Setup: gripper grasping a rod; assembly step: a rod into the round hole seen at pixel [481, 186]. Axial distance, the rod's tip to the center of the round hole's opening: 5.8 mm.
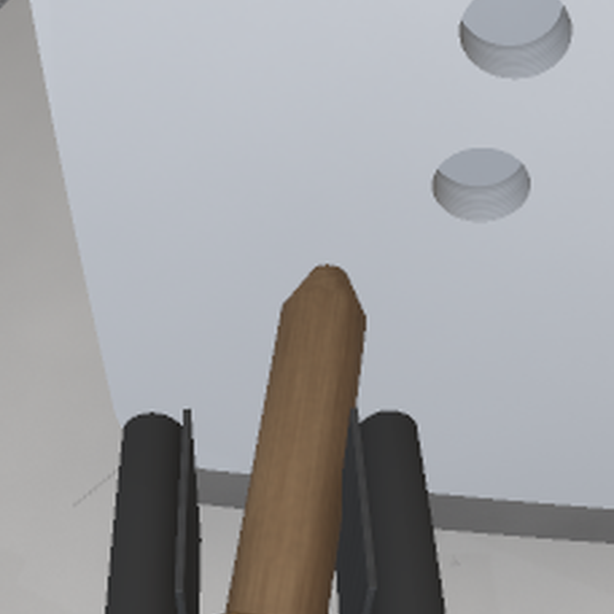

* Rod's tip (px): (329, 276)
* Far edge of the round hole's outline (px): (478, 221)
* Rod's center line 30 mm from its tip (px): (286, 556)
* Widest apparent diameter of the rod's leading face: 37 px
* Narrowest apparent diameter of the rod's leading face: 22 px
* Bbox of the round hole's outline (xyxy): [432, 147, 530, 221]
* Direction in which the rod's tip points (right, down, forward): [0.17, -0.85, 0.50]
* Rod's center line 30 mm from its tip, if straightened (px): (301, 545)
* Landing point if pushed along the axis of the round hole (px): (333, 236)
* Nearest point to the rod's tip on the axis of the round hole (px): (484, 226)

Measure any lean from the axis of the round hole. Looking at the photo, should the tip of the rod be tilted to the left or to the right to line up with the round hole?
To the left.

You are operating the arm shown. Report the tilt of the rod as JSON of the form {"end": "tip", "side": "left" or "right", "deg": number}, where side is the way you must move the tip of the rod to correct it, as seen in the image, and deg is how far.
{"end": "tip", "side": "left", "deg": 3}

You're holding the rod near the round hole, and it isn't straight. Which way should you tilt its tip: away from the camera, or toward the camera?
away

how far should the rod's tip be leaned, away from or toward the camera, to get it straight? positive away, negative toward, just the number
+5°

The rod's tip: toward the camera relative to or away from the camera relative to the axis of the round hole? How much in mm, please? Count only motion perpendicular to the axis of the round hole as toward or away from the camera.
Away, 7.6 mm
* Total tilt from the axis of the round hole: 6 degrees
